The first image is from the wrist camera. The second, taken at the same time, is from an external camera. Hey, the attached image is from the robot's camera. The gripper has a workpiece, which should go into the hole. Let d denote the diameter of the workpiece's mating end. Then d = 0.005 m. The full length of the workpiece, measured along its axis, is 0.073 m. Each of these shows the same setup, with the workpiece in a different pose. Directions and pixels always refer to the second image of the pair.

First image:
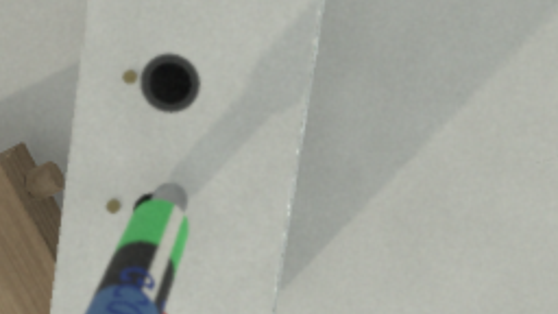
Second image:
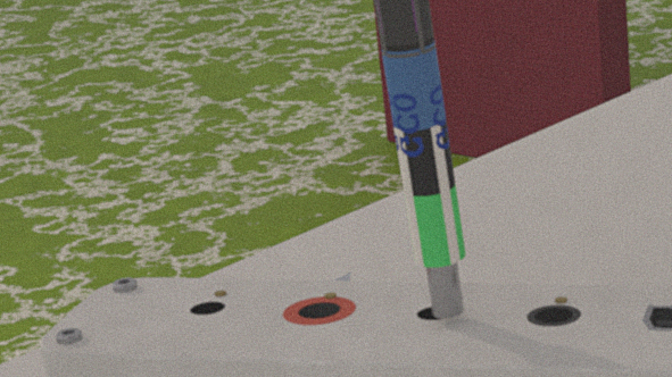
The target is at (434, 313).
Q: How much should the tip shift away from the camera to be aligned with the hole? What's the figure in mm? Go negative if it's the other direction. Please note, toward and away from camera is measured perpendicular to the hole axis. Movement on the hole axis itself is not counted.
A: 3.2
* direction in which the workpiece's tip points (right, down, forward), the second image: [0.13, 0.92, 0.36]
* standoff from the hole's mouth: 1.3 mm

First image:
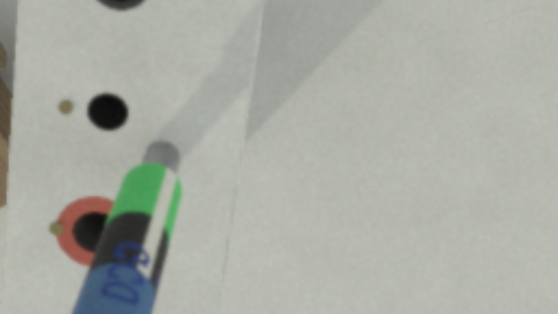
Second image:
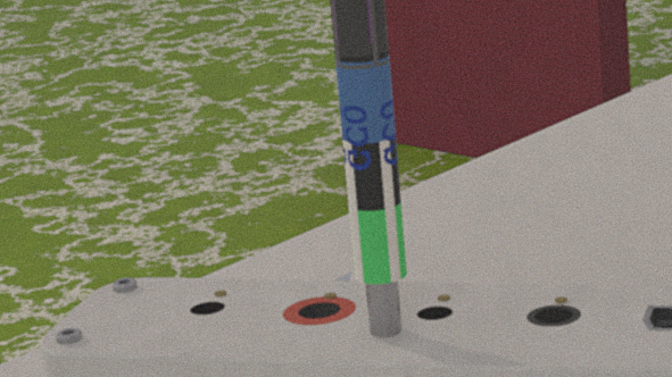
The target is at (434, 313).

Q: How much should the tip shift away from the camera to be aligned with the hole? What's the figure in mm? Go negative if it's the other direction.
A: 5.9
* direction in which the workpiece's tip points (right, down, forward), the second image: [0.06, 0.95, 0.32]
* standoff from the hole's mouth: 0.2 mm

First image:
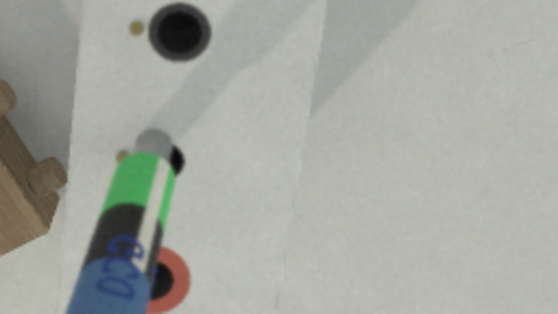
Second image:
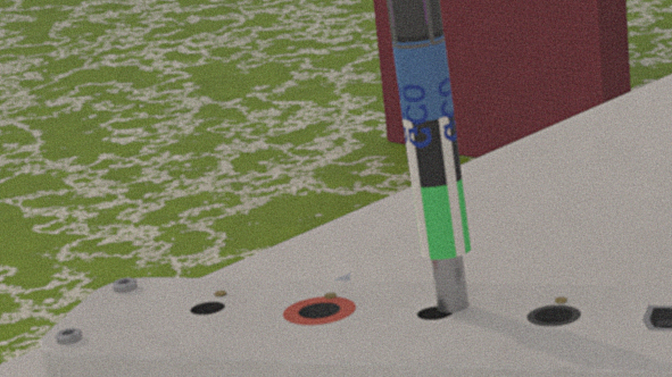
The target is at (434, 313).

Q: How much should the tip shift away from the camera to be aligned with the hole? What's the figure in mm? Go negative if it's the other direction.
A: -0.8
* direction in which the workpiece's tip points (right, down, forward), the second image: [0.12, 0.95, 0.28]
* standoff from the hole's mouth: 0.3 mm

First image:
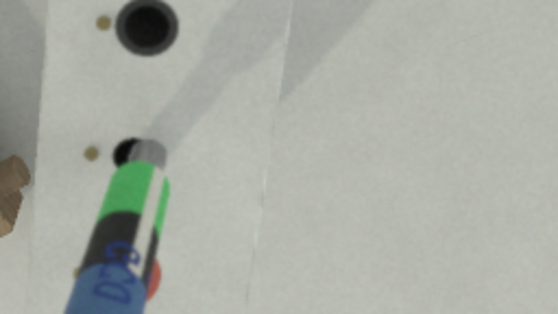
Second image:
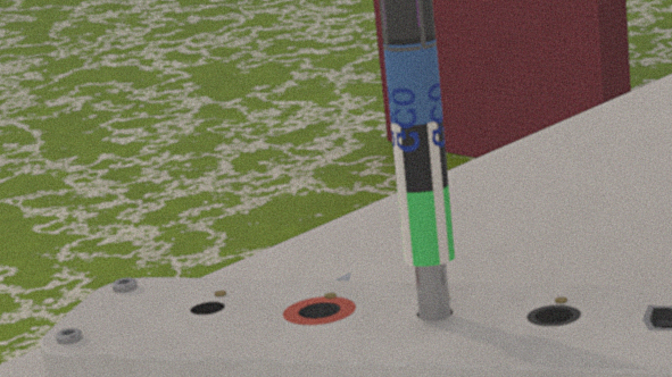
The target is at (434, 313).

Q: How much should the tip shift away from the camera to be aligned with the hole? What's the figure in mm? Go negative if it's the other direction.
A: 2.3
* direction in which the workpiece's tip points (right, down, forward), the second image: [0.08, 0.97, 0.25]
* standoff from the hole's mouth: 0.4 mm

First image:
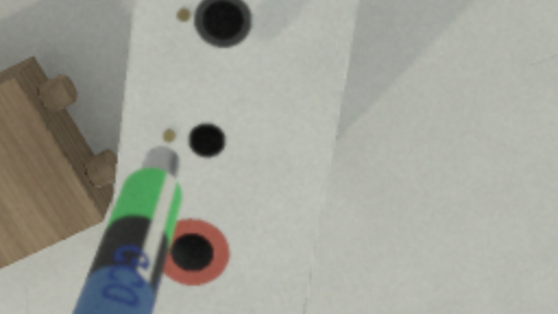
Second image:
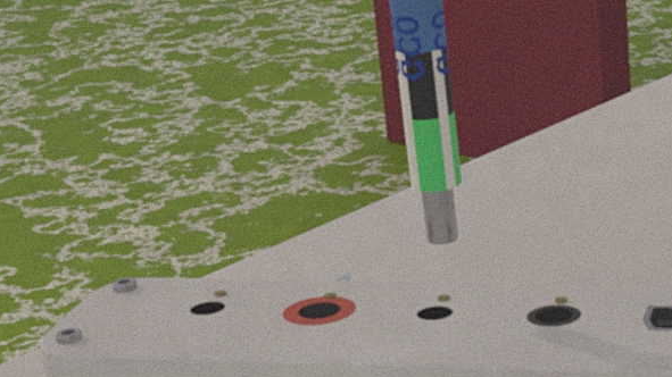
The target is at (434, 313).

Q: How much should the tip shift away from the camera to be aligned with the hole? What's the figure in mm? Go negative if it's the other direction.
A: -4.8
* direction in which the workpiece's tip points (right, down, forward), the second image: [0.09, 0.94, 0.33]
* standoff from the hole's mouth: 10.3 mm
